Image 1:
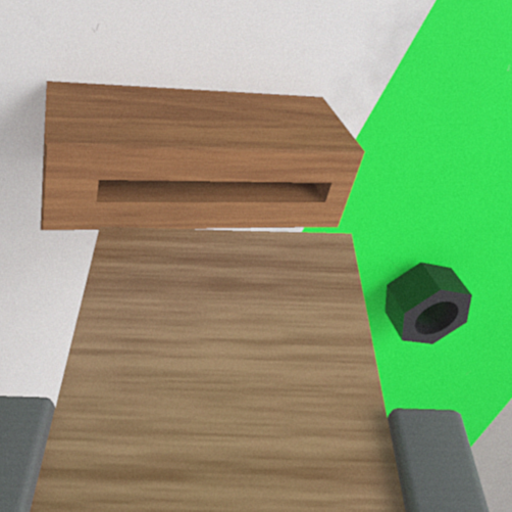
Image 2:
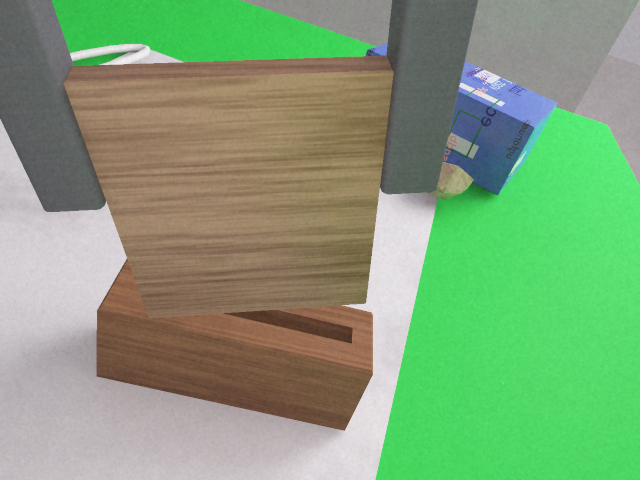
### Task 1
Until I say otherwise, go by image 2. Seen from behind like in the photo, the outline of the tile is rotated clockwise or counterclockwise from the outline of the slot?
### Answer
counterclockwise
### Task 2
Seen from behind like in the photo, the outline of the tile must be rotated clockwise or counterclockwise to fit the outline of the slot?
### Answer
clockwise
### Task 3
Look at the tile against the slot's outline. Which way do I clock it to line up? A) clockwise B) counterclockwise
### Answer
A
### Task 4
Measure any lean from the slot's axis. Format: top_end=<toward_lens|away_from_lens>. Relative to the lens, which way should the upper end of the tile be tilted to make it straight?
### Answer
top_end=away_from_lens
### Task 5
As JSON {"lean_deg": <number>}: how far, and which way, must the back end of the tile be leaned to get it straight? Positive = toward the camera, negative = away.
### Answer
{"lean_deg": -10}
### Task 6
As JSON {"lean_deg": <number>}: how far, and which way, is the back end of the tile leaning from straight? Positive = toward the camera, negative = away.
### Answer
{"lean_deg": 10}
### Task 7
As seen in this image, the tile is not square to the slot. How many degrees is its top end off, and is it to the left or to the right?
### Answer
13 degrees, to the left
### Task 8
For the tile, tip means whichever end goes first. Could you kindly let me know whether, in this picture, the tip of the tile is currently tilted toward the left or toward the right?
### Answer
The tip is tilted toward the right.
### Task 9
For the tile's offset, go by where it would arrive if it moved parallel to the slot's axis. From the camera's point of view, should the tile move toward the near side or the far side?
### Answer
Toward the far side.
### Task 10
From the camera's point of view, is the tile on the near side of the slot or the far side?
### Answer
The near side.
